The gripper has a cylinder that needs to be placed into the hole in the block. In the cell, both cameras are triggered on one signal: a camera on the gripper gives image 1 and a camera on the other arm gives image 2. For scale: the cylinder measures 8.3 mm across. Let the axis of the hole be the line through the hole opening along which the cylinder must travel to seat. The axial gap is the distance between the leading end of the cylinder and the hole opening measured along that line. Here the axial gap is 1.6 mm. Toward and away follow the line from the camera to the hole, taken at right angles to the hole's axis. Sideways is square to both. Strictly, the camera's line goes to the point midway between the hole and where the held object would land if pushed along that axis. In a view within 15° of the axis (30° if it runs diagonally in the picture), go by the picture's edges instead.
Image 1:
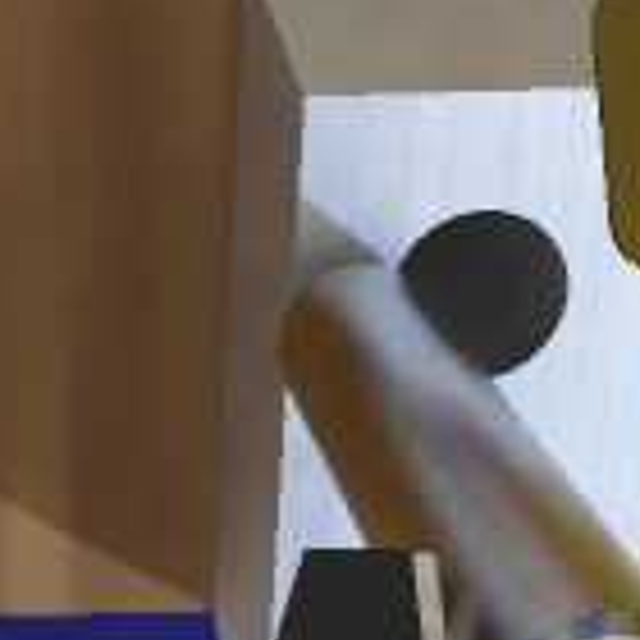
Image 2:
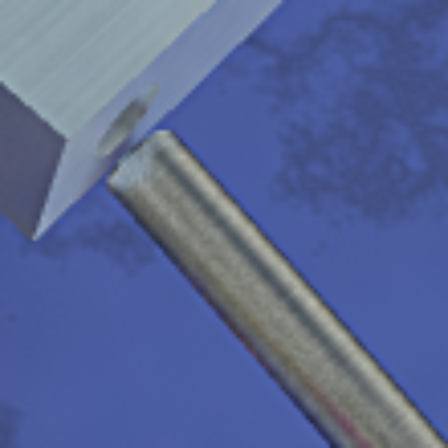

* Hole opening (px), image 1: [478, 297]
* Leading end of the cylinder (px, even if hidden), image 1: [355, 342]
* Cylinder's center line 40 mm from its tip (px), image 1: [511, 589]
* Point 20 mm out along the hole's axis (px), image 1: [555, 455]
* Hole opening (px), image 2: [126, 122]
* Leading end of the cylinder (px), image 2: [137, 156]
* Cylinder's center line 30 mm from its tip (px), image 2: [346, 394]
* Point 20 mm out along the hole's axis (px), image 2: [291, 266]
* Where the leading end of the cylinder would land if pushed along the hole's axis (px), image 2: [124, 145]
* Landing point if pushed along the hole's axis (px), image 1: [351, 331]

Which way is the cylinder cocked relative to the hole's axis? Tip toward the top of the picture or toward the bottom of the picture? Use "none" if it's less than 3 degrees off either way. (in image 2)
Up

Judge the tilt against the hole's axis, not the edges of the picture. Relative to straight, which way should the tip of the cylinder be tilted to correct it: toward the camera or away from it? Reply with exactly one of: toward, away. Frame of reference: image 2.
toward

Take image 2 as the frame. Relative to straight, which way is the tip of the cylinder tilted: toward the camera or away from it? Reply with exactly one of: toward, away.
away

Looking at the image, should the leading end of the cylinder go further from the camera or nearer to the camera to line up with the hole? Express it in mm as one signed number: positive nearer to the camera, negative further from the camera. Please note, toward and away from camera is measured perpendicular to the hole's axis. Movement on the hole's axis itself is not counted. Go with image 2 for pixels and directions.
+6.5

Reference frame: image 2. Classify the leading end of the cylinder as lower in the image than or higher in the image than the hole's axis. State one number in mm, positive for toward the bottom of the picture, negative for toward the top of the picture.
+1.7

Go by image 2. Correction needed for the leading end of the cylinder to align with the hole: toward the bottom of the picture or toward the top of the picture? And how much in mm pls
Up, 1.7 mm
